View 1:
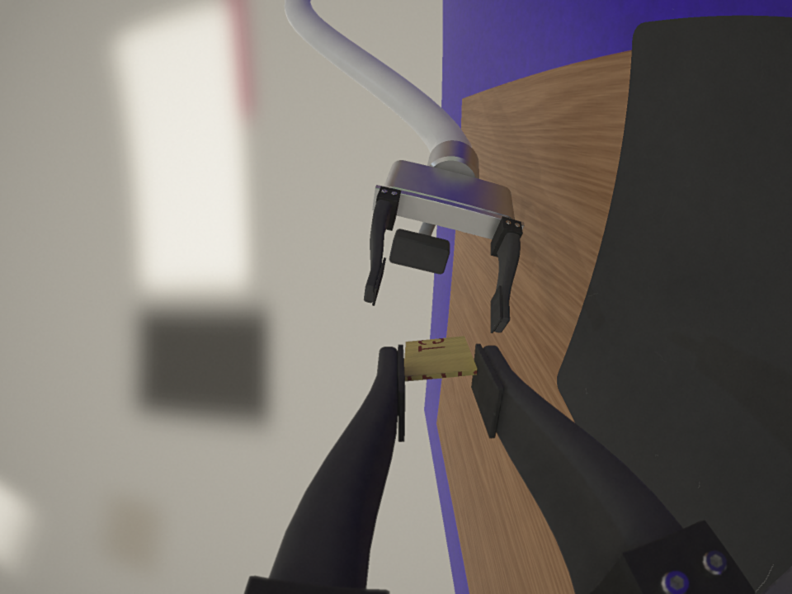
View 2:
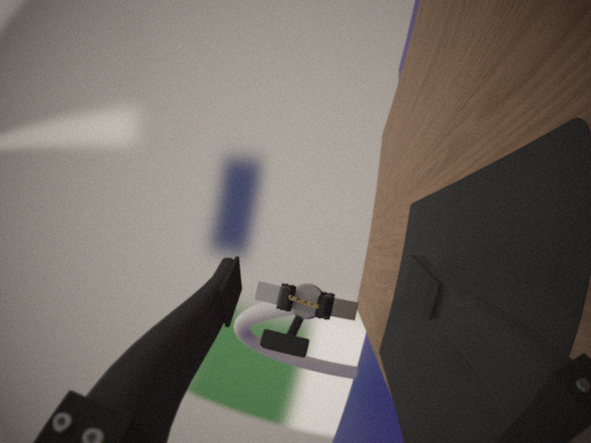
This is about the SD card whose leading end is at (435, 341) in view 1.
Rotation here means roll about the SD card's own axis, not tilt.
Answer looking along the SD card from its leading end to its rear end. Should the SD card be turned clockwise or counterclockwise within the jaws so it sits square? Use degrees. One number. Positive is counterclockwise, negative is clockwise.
6

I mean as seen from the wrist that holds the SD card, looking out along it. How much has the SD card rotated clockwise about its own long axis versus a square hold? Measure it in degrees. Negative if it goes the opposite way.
-6
